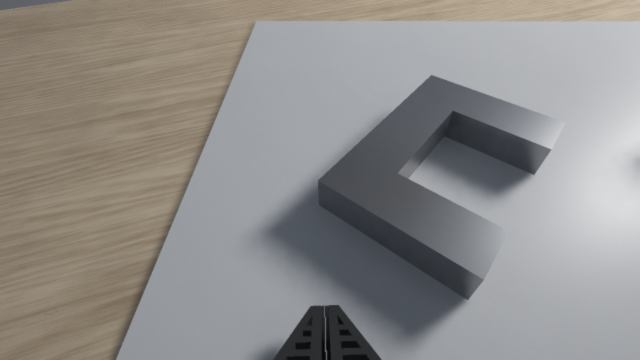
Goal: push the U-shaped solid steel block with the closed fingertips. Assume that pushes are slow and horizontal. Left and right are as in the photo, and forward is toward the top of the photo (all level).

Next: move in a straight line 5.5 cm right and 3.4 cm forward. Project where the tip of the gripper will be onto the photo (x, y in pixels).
(441, 242)

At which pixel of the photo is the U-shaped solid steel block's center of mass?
(432, 156)

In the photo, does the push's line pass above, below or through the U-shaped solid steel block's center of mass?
Below it

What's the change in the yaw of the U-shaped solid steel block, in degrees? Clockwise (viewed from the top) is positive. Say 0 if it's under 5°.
-10
